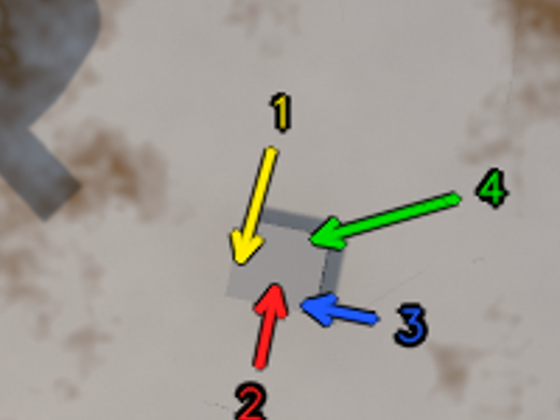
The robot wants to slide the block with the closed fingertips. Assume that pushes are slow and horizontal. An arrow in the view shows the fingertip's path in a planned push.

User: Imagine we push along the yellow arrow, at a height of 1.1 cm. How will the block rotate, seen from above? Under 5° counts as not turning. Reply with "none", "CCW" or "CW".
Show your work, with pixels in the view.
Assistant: The push goes from (271, 151) to (240, 258).
In the view, it goes mostly down.
The center of mass is at (280, 265).
The push's line passes left of the center of mass.
Pushing down, left of the center of mass, turns it counterclockwise.
Answer: CCW
